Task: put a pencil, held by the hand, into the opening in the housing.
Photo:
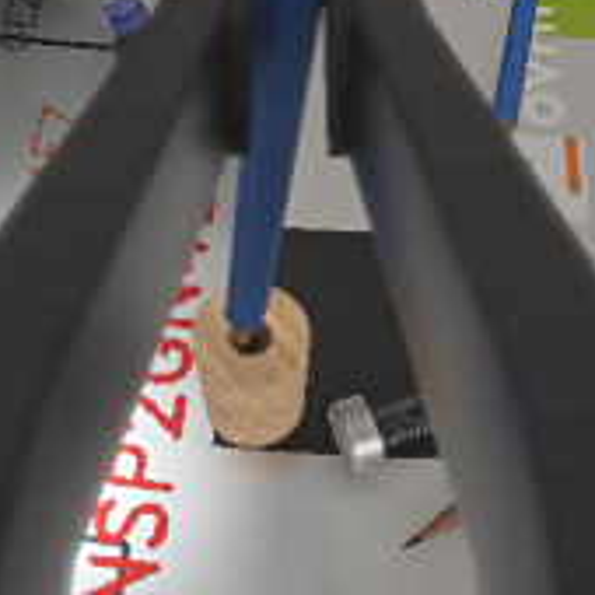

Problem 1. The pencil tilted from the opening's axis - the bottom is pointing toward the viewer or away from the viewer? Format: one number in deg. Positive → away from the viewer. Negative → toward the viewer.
-1
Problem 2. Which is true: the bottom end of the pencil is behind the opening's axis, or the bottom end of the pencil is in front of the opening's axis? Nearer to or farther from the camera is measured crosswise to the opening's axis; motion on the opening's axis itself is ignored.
In front
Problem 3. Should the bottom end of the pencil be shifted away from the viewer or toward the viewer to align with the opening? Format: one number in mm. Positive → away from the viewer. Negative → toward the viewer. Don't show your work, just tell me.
2.7
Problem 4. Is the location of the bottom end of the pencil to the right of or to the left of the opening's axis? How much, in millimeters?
Left, 2.0 mm
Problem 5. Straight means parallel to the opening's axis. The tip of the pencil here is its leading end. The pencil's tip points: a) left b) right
a
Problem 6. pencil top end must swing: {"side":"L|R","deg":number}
{"side":"L","deg":4}
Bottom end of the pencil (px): (240, 346)
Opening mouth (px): (250, 335)
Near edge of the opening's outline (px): (251, 354)
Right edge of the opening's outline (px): (271, 333)
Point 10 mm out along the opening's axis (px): (249, 318)
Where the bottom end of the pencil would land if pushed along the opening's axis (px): (240, 348)
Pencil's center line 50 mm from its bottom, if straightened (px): (232, 247)
